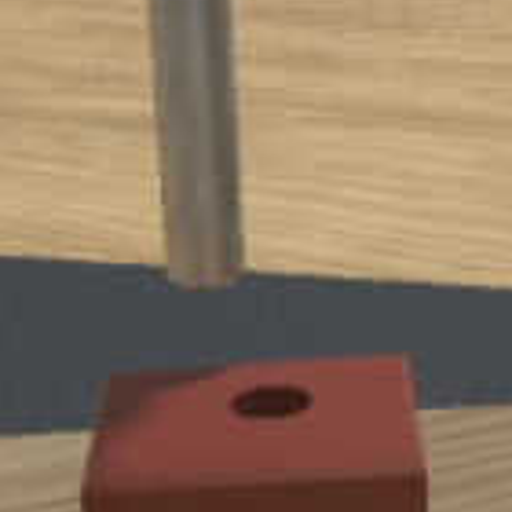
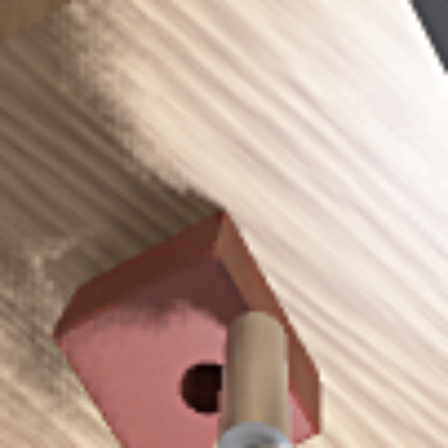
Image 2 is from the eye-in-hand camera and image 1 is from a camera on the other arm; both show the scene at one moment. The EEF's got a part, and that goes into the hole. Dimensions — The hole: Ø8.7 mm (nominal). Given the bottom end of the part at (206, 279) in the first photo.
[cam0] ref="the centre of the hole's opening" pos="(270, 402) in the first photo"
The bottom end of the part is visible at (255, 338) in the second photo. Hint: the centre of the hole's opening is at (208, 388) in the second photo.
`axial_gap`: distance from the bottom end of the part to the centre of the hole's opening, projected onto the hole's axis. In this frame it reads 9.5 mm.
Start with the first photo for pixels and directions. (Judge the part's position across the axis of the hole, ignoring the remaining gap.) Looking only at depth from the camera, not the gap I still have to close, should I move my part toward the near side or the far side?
Toward the near side.
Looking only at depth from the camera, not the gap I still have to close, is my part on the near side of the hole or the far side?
It's on the far side.
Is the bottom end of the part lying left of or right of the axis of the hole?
left
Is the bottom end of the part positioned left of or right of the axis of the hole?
left
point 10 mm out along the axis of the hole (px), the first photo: (265, 310)
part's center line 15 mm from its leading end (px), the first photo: (198, 137)
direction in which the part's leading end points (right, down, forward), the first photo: [0.10, 0.86, 0.51]
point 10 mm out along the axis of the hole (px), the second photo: (203, 413)
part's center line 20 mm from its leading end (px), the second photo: (254, 390)
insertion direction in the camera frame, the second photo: [-0.01, -0.33, 0.94]
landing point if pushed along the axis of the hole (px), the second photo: (258, 317)
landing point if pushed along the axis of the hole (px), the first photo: (212, 361)
